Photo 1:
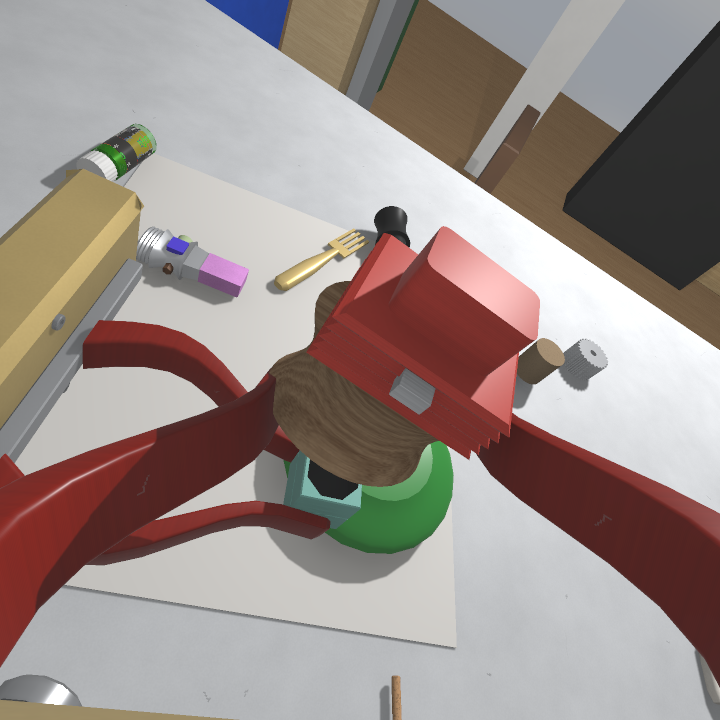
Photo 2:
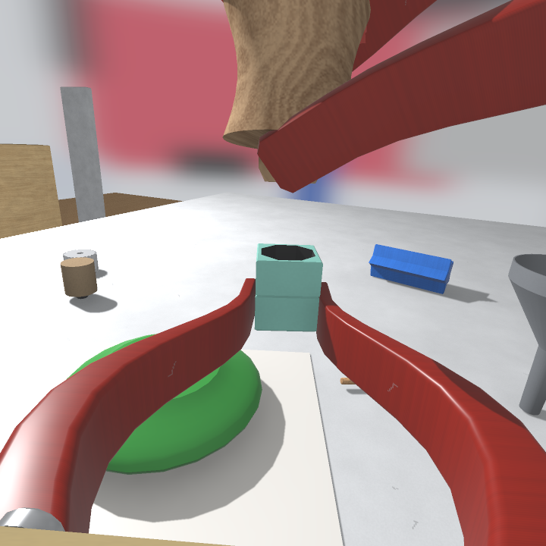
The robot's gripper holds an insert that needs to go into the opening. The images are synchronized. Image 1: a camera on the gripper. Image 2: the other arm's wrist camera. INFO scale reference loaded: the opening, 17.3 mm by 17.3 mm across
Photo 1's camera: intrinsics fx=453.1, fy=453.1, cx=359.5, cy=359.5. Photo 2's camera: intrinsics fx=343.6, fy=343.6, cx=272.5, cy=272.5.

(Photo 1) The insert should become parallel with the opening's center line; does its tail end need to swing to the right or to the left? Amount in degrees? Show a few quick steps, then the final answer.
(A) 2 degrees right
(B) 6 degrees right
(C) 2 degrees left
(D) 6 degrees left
Tip at [331, 431]
50 mm back along its center line: [436, 330]
If it were straight, that would be at [414, 322]
The difference has a component of 22.7 px to the right
At about 4.5 px/mm, that's 22.7 / 4.5 = 5.0 mm
Its tail end leans asin(5.0 / 50) = 6° that way, so its tip points to the left
Final answer: D
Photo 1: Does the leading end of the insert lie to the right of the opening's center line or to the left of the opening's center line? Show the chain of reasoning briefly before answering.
Tip at [331, 431], opening at [334, 472]
Gap along the axis ≈ 22.9 mm
Pushed straight in, it lands at [307, 462]
Its miss has a component of 27.5 px to the left
Scale that way ≈ 2.99 px/mm
Offset = 27.5 / 2.99 = 9.2 mm
Final answer: left
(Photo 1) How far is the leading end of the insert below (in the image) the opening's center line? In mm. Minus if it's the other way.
-1.7
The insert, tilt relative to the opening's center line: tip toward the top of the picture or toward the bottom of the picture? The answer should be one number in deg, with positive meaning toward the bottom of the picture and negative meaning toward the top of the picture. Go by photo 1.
0
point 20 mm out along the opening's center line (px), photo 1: [357, 446]
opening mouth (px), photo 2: [287, 252]
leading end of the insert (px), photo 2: [290, 182]
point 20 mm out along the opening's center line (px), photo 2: [291, 189]
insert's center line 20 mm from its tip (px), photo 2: [294, 104]
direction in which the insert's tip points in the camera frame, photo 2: [-0.04, 0.97, 0.25]
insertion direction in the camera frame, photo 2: [-0.04, 0.94, 0.34]
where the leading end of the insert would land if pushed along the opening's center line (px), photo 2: [286, 260]
